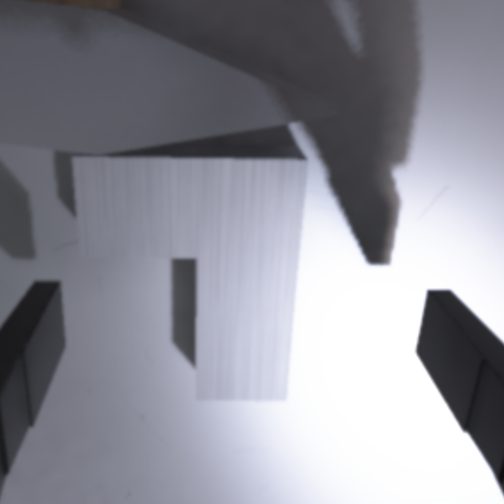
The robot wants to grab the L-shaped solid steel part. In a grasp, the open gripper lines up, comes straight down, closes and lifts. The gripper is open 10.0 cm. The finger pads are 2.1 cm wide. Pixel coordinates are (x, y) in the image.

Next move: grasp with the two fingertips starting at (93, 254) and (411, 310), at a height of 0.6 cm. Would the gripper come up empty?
Yes
